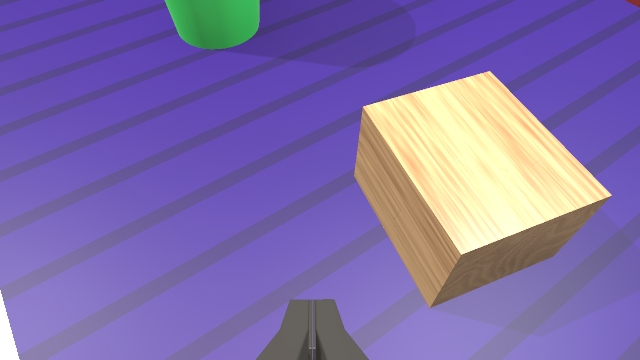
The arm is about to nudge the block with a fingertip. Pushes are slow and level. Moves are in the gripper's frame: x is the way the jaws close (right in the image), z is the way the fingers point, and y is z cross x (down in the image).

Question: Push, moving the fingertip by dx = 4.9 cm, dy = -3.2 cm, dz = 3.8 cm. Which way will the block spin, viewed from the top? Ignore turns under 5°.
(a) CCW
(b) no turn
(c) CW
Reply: b

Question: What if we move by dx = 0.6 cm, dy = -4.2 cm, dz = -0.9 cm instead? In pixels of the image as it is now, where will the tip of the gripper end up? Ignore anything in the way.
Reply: (333, 201)

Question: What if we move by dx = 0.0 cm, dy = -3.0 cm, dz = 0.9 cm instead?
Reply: (312, 222)

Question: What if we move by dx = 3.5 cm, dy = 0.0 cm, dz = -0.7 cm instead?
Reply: (427, 333)

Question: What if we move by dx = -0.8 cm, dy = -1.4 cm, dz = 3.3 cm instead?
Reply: (292, 241)
